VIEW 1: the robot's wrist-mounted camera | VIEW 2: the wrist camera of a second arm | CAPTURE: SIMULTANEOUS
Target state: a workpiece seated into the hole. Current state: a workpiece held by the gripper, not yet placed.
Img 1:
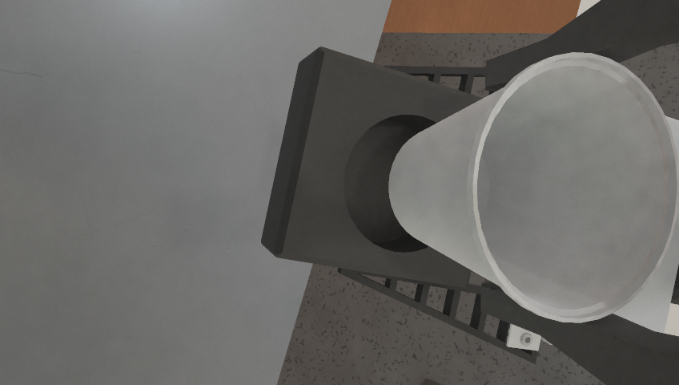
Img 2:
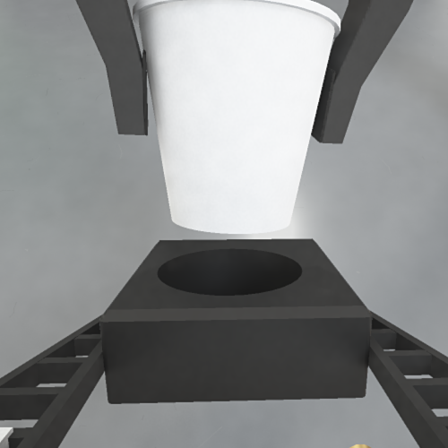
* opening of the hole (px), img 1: [408, 184]
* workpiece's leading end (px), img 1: [441, 186]
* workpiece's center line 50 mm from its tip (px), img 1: [553, 188]
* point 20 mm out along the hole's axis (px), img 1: [435, 186]
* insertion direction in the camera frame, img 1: [-0.33, -0.07, 0.94]
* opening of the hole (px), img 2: [230, 268]
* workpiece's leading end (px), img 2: [231, 219]
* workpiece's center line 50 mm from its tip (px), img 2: [236, 58]
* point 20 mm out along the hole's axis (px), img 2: [229, 213]
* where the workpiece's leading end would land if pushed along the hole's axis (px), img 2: [232, 270]
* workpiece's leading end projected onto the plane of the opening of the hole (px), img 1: [415, 184]
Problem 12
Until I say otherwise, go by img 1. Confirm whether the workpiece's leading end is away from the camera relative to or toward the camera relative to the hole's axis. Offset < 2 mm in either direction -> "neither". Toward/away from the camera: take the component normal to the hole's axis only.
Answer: away
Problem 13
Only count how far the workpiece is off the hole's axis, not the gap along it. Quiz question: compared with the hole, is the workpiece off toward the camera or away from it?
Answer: Away from it
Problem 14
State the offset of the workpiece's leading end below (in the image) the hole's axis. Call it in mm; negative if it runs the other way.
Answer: -0.3
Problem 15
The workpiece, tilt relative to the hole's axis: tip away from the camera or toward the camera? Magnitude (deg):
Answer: toward, 1°
